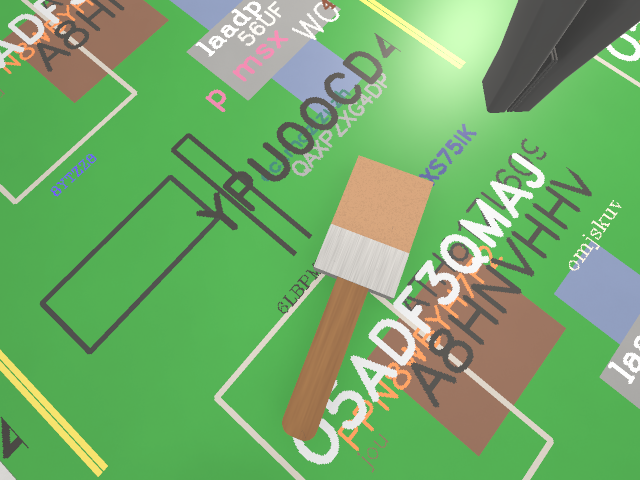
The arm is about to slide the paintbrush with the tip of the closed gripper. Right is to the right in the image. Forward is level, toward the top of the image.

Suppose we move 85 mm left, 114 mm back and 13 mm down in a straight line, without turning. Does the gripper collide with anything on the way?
No.
